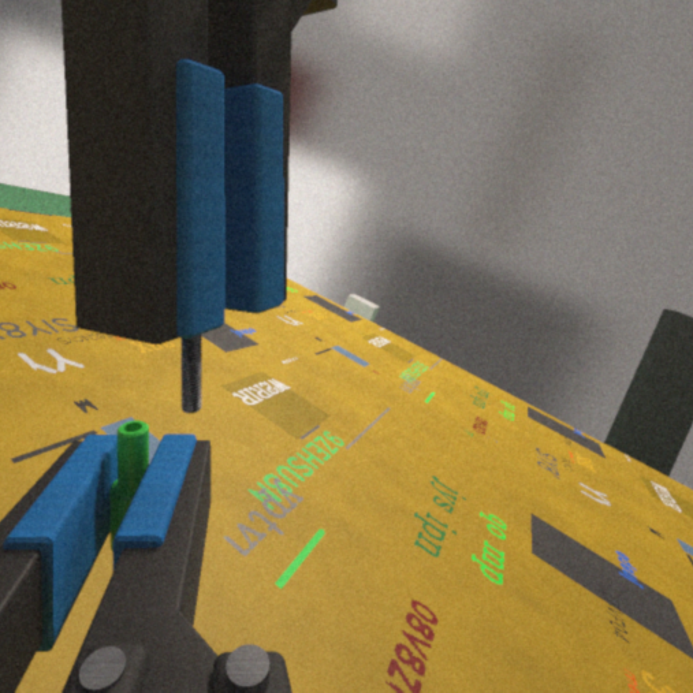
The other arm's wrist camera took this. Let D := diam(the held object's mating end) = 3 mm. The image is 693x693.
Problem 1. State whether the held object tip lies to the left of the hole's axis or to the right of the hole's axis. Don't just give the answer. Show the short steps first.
Leading end at [191, 407], hole at [132, 427]
Gap along the axis ≈ 16.4 mm
Pushed straight in, it lands at [191, 516]
Its miss has a component of 57.6 px to the right
Scale that way ≈ 6.02 px/mm
Offset = 57.6 / 6.02 = 9.6 mm
So: Right

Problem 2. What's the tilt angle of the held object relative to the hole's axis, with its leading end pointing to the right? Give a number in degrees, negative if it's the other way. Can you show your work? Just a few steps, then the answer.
Leading end at [191, 407]
10 mm back along its center line: [191, 345]
If it were straight, that would be at [191, 340]
The difference has a component of 0.7 px to the left
At about 7.12 px/mm, that's 0.7 / 7.12 = 0.1 mm
Its back end leans asin(0.1 / 10) = 1° that way, so its leading end points to the right
So: 1

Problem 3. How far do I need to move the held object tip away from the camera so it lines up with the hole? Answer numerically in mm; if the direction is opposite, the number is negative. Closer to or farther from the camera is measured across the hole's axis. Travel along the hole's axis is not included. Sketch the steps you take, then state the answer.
Leading end at [191, 407], hole at [132, 427]
Gap along the axis ≈ 16.4 mm
Pushed straight in, it lands at [191, 516]
Its miss has a component of 95.4 px nearer to the camera
Scale that way ≈ 3.35 px/mm
Offset = 95.4 / 3.35 = 28.5 mm
So: 28.5
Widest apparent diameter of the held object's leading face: 21 px
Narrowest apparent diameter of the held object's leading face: 13 px
